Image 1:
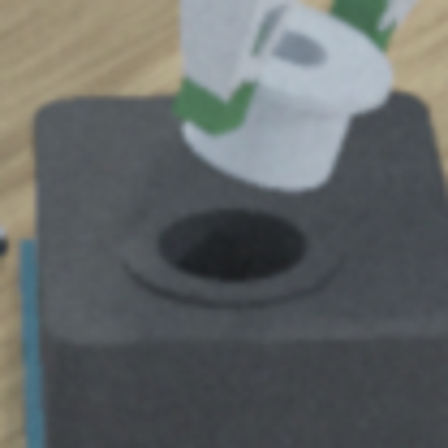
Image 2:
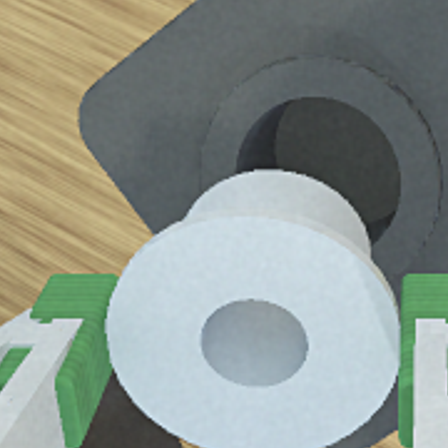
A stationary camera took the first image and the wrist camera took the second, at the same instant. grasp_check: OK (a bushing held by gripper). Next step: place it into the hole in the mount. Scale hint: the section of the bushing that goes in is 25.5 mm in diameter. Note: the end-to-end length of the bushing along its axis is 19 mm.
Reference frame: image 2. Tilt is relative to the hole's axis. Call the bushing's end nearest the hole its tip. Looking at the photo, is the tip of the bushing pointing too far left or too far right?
It's pointing too far left.
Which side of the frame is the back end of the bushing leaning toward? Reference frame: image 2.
Right
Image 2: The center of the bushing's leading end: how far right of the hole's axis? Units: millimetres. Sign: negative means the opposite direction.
0
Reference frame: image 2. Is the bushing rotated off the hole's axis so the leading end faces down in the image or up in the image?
up
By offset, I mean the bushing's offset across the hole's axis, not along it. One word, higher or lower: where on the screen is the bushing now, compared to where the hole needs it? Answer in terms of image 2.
lower
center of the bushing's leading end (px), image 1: [257, 147]
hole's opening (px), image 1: [232, 244]
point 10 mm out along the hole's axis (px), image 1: [232, 192]
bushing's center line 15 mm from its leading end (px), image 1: [284, 69]
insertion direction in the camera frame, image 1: [0.03, 0.86, 0.50]
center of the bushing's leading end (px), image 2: [275, 254]
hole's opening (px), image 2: [317, 180]
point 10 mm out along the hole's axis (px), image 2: [298, 198]
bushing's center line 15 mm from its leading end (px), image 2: [259, 322]
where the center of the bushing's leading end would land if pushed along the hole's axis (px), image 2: [314, 213]
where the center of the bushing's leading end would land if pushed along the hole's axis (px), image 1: [255, 254]
